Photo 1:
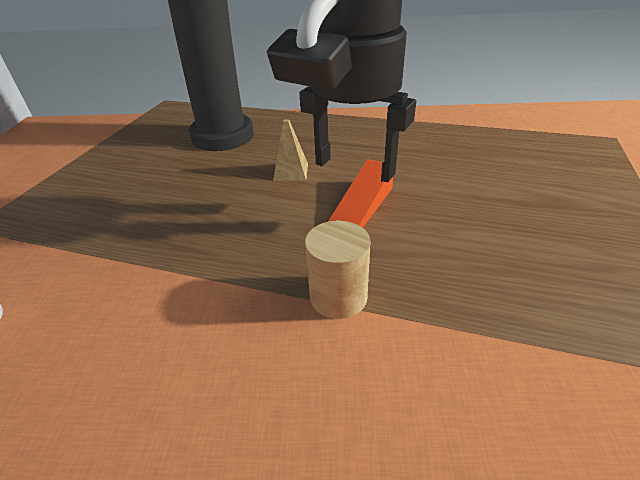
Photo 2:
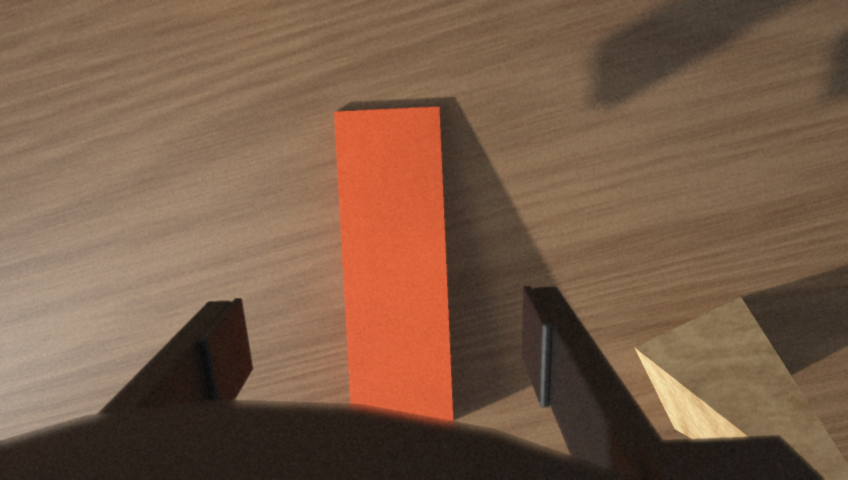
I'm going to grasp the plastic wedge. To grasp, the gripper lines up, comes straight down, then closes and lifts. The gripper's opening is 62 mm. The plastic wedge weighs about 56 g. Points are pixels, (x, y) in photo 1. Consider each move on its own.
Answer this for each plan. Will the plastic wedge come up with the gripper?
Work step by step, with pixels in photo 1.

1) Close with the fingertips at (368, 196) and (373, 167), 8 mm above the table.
Way in: a finger hits the plastic wedge at (377, 186).
Answer: No

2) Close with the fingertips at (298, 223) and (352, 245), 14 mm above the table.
Way in: clear.
Between the pads: nothing. They close 11 mm short of it.
Answer: No

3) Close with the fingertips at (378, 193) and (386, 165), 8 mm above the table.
Way in: a finger hits the plastic wedge at (384, 182).
Answer: No

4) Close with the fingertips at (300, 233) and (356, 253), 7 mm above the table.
Way in: clear.
Between the pads: nothing. They close 16 mm to the side of it.
Answer: No
